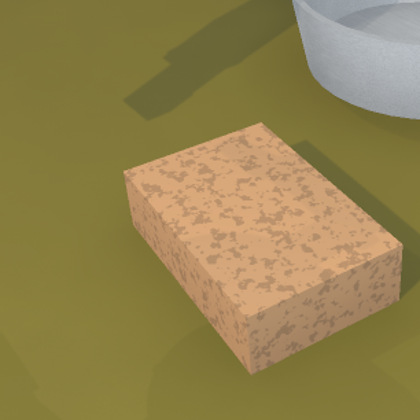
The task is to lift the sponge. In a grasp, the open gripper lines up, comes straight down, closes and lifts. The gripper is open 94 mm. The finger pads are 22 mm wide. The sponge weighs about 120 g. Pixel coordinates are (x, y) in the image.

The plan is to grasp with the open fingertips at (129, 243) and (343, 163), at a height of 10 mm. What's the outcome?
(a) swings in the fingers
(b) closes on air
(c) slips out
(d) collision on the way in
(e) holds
e
